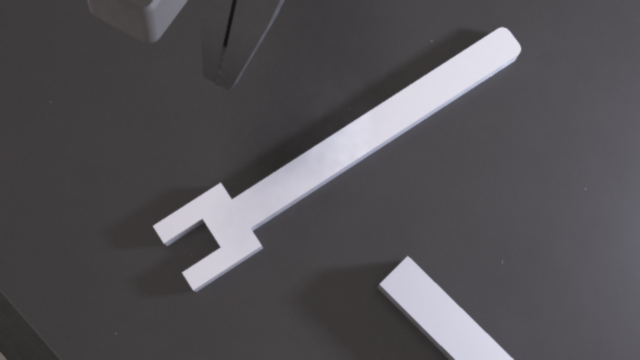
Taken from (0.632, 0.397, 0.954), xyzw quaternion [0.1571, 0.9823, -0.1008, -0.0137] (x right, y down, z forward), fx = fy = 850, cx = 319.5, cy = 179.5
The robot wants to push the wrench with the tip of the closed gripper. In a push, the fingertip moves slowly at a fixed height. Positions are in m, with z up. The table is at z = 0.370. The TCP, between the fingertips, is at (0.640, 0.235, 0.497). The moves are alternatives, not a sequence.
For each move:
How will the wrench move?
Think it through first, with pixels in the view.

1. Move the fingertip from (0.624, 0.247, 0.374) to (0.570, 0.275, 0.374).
Center of mass: (332, 157)
Path: (268, 145) to (353, 158)
Looking along the push, its line passes 0.002 m left of the center of mass.
That leaves almost no lever to turn it.
Answer: It slides along with almost no turn.

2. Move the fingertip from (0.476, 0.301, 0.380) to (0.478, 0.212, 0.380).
Center of mass: (332, 157)
Path: (494, 150) to (447, 36)
Looking along the push, its line passes 0.107 m right of the center of mass.
Pushing on the right turns it counterclockwise.
Answer: It slides, and turns counterclockwise by about 15° (seen from above).

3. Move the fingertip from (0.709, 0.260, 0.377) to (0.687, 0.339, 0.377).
Center of mass: (332, 157)
Path: (156, 198) to (218, 298)
Looking along the push, its line passes 0.118 m right of the center of mass.
Pushing on the right turns it counterclockwise.
Answer: It slides, and turns counterclockwise by about 20° (seen from above).
